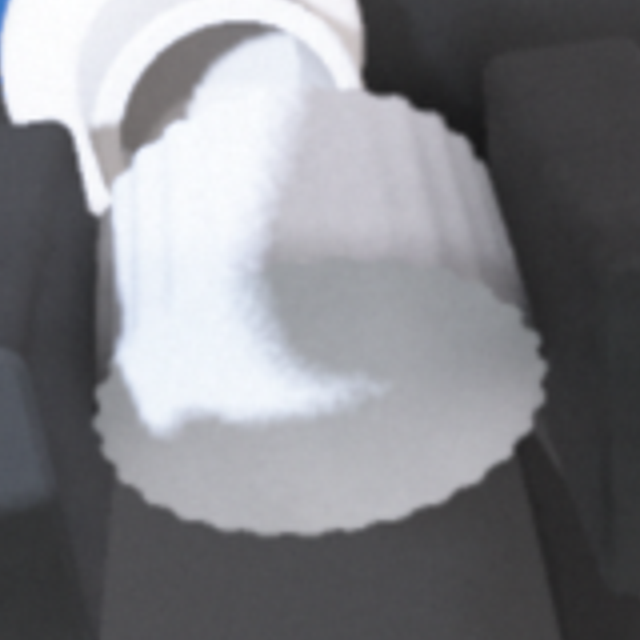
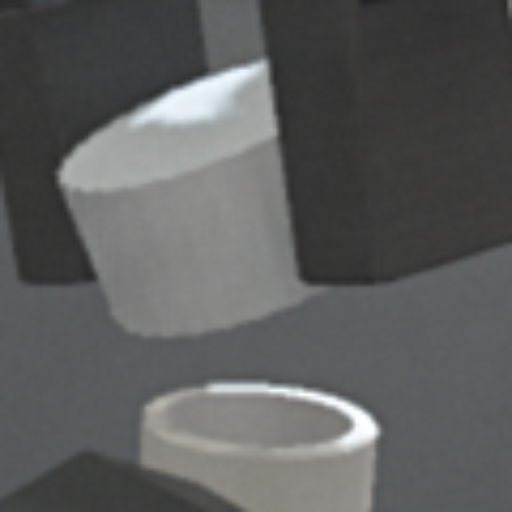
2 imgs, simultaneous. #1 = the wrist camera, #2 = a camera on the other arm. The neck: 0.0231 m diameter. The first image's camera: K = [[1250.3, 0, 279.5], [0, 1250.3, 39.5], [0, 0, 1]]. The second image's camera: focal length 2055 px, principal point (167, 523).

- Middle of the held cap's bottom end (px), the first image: (298, 236)
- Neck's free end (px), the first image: (234, 130)
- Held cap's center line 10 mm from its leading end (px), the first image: (314, 350)
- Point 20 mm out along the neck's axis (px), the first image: (297, 226)
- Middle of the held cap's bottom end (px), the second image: (255, 264)
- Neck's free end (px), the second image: (259, 417)
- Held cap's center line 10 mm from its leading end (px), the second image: (219, 167)
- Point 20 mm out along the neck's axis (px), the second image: (273, 215)
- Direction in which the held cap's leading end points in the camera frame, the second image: [0.35, 0.84, 0.42]
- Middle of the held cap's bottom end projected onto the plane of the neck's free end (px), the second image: (244, 424)
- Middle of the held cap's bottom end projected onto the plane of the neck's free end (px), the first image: (248, 160)
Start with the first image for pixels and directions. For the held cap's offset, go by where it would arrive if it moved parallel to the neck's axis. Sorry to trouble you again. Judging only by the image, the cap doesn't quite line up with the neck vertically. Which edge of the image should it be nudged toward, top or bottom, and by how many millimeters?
Top, 3 mm
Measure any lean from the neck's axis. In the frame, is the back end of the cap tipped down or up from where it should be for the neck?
down
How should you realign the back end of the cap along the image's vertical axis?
Tilt it up
